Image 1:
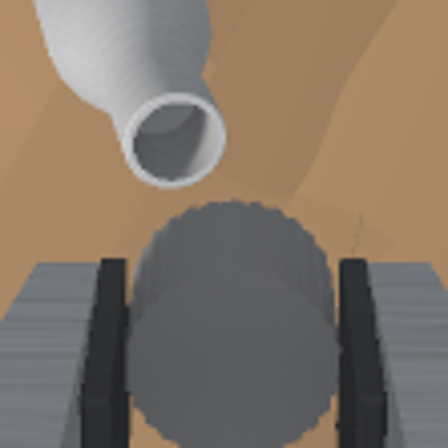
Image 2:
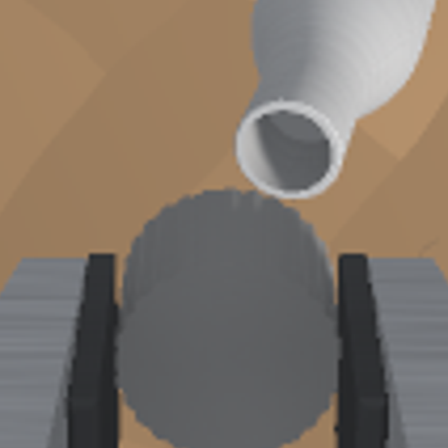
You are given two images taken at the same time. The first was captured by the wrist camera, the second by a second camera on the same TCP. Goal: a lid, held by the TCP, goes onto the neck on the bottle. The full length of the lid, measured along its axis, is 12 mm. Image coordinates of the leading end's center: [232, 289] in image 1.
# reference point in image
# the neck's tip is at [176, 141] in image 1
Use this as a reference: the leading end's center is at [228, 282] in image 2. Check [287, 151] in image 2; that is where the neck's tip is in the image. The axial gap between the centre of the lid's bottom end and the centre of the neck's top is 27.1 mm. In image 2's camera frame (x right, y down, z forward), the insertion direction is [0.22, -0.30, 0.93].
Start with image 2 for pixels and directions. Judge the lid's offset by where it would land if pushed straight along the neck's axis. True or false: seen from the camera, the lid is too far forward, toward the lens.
True
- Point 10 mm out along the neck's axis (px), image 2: [267, 199]
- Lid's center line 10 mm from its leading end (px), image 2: [228, 350]
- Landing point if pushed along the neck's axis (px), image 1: [176, 153]
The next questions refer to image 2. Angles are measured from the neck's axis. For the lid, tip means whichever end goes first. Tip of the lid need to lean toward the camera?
Yes
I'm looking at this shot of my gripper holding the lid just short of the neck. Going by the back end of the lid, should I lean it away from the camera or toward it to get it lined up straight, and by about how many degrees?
Away from the camera, 4°
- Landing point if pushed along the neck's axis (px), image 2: [287, 139]
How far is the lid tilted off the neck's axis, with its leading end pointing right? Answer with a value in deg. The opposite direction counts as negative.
-12
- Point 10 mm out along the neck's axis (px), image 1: [194, 186]
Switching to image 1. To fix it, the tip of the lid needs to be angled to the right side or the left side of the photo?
It needs to be angled to the left side.
